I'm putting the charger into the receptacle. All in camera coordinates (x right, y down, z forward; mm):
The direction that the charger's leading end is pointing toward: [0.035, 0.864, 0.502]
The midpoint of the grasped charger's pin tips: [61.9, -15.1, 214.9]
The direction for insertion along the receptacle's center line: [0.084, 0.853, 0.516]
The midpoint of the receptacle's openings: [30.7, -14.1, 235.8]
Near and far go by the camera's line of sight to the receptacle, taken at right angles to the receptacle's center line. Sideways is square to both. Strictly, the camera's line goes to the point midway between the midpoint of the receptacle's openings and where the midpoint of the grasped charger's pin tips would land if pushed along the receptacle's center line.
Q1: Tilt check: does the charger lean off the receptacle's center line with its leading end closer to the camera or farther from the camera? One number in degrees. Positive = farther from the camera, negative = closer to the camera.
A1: -1.5
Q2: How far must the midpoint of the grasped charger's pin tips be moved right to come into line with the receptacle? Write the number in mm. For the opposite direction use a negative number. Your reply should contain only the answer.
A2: -35
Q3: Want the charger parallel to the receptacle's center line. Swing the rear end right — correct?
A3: No
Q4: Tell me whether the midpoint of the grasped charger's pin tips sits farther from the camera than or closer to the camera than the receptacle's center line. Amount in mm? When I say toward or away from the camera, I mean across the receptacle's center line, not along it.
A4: 11 mm closer
